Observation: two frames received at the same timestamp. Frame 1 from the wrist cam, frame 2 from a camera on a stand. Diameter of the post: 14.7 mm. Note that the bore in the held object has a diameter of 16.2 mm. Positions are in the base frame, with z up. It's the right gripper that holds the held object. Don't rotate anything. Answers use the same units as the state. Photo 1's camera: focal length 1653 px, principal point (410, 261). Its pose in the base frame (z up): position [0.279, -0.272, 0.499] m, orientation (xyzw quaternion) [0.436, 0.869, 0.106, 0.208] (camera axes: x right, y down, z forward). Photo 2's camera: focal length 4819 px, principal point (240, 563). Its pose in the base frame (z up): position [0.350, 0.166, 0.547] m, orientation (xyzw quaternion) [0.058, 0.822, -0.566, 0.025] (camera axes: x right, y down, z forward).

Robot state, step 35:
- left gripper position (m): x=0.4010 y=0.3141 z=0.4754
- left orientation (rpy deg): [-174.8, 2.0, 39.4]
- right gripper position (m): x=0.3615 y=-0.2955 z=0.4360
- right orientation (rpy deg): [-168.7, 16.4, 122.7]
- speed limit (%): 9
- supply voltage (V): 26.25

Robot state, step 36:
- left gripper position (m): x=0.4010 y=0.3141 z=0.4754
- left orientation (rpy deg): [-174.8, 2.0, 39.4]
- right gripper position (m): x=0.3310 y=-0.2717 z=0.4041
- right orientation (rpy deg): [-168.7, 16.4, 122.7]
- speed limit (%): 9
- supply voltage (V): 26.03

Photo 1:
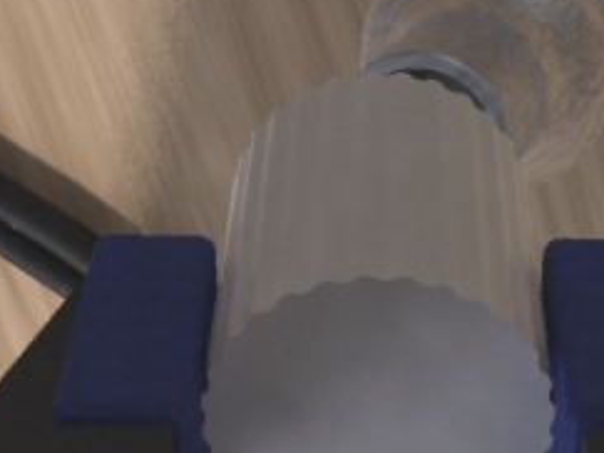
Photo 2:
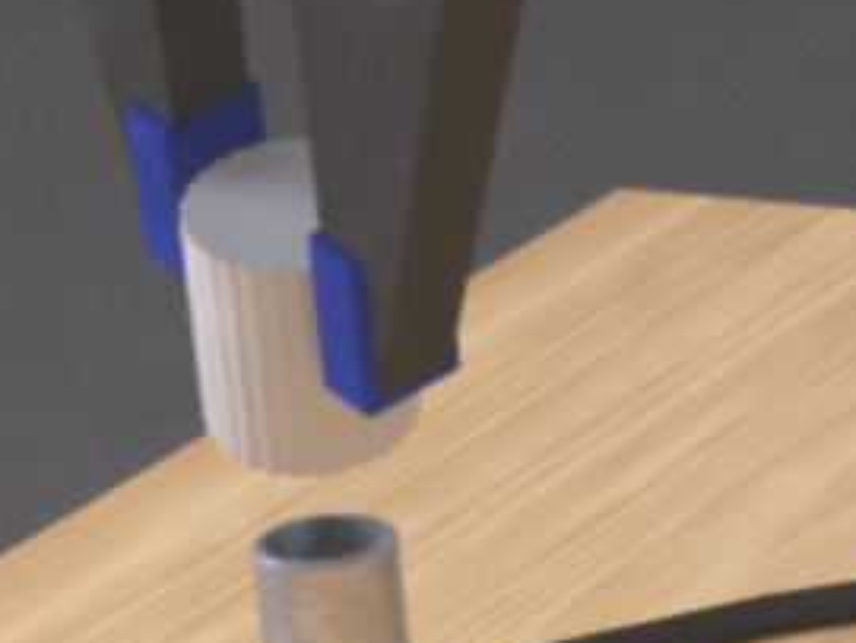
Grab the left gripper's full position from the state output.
x=0.4010 y=0.3141 z=0.4754

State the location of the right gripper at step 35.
x=0.3615 y=-0.2955 z=0.4360

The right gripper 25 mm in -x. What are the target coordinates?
x=0.3060 y=-0.2717 z=0.4041
